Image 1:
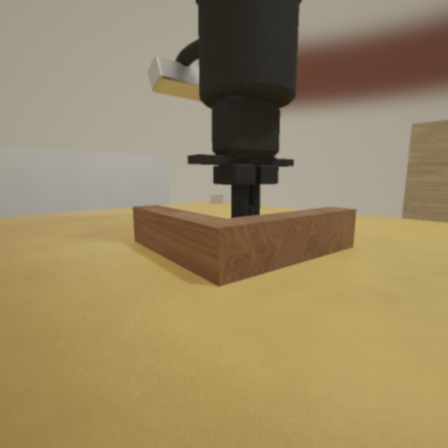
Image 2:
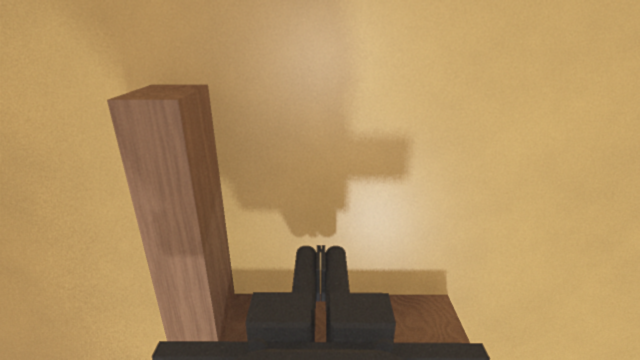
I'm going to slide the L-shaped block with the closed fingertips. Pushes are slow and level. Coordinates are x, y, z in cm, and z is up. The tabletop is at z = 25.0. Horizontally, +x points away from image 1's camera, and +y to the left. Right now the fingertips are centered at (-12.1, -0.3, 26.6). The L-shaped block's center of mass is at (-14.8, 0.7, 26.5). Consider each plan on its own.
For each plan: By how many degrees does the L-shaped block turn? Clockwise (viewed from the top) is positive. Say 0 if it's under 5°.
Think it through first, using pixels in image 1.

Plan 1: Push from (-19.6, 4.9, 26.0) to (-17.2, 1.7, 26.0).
Center of mass: (234, 234)
Path: (155, 262) to (218, 250)
Looking along the push, its line passes 1.2 cm right of the center of mass.
Pushing on the right turns it counterclockwise.
Answer: -6

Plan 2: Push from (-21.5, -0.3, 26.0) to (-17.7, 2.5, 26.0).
Center of mass: (234, 234)
Path: (262, 277) to (204, 253)
Looking along the push, its line passes 3.2 cm left of the center of mass.
Pushing on the left turns it clockwise.
Answer: 19

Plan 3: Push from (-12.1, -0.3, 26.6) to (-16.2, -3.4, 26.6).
Center of mass: (234, 234)
Path: (245, 226) to (299, 238)
Looking along the push, its line passes 2.4 cm left of the center of mass.
Pushing on the left turns it clockwise.
Answer: 10

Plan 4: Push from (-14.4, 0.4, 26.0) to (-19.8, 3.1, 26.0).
Center of mass: (234, 234)
Path: (237, 239) to (190, 263)
The line of the push goes through the center of mass.
That leaves almost no lever to turn it.
Answer: 0

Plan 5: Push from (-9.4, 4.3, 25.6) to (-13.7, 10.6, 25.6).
Center of mass: (234, 234)
Path: (190, 232) to (99, 243)
Looking along the push, its line passes 6.5 cm right of the center of mass.
Pushing on the right turns it counterclockwise.
Answer: -33

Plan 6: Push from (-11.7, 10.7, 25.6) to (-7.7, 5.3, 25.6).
Center of mass: (234, 234)
Path: (108, 237) to (182, 228)
Looking along the push, its line passes 8.5 cm left of the center of mass.
Pushing on the left turns it clockwise.
Answer: 27
